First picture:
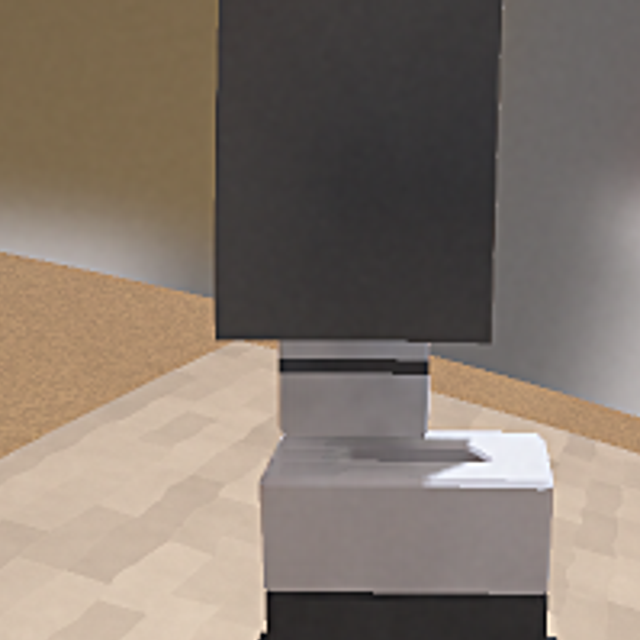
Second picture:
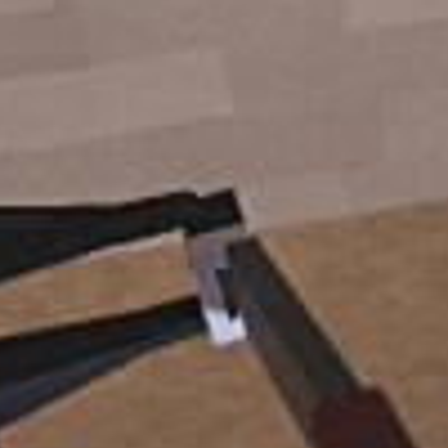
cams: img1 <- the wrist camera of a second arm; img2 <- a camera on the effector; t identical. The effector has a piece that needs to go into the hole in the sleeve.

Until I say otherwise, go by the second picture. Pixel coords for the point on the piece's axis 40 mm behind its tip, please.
(315, 388)
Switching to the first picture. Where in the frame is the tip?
(355, 433)
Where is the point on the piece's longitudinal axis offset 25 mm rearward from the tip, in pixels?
(362, 28)
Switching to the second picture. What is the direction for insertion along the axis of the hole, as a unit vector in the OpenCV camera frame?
[0.02, -0.28, 0.96]
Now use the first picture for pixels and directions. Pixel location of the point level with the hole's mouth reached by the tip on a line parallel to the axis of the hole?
(355, 441)
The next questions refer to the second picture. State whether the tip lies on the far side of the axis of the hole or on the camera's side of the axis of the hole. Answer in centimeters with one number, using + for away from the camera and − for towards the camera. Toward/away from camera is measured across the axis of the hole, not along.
-0.35
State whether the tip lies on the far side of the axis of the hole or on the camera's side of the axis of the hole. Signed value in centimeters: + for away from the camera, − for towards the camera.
-0.35
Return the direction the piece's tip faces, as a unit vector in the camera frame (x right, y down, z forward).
[-0.11, -0.24, 0.96]
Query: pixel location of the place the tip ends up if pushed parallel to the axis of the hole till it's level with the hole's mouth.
(241, 271)
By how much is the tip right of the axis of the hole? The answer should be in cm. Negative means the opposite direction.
0.23
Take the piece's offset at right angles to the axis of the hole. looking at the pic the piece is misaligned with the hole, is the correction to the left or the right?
to the left
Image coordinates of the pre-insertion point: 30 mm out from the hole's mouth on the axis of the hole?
(254, 386)
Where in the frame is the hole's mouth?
(232, 293)
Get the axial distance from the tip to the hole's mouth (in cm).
0.05 cm
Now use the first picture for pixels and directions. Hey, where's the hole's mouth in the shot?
(408, 452)
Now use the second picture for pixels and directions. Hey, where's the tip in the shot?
(241, 272)
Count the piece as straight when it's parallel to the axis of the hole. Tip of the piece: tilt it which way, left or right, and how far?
8° to the right
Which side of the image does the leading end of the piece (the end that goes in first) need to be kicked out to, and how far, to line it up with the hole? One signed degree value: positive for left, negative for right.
-8°
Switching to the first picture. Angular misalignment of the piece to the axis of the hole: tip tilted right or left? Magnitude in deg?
left, 1°
